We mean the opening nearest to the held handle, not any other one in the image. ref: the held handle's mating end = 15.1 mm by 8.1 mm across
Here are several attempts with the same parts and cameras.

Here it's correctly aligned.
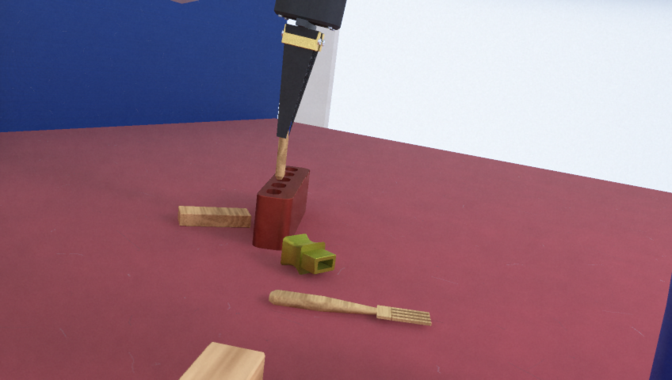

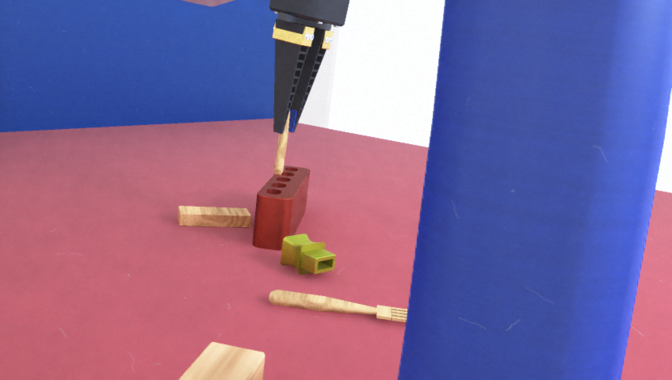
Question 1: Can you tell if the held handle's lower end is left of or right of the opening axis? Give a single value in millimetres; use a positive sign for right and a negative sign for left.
-2
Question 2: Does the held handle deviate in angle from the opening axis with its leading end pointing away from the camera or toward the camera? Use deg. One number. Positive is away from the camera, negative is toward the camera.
-19
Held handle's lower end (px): x=277, y=174

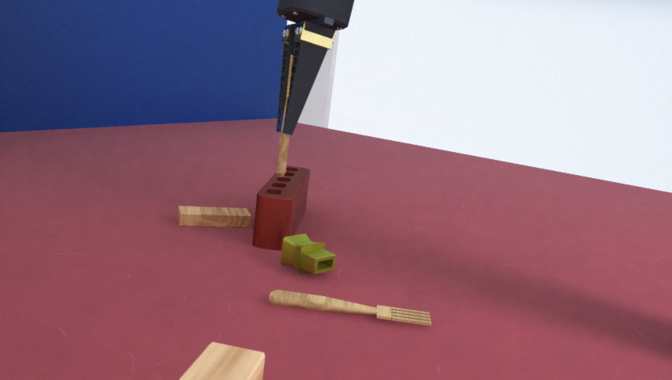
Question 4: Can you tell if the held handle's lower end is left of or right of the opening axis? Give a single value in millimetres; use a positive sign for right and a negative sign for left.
1
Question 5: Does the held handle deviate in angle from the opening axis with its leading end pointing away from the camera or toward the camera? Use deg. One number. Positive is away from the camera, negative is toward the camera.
0
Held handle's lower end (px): x=280, y=175

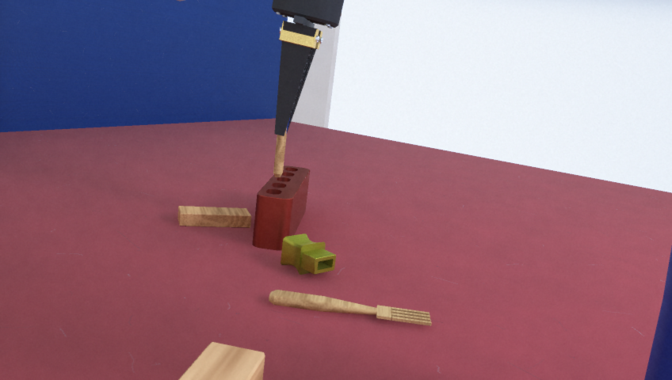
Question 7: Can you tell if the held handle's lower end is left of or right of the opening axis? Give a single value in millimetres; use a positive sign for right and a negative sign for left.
-2
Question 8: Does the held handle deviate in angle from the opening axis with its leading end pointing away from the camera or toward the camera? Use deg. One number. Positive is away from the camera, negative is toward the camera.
0
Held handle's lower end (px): x=277, y=176

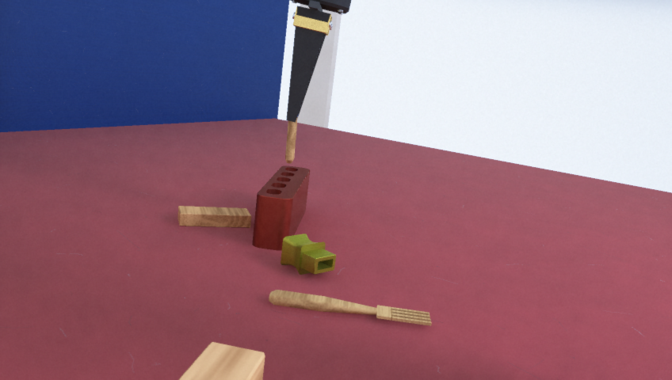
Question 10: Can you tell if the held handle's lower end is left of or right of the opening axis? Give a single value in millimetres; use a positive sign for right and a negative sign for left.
8
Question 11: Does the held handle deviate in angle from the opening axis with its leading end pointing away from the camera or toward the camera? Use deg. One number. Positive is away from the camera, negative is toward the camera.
6
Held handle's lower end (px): x=289, y=162
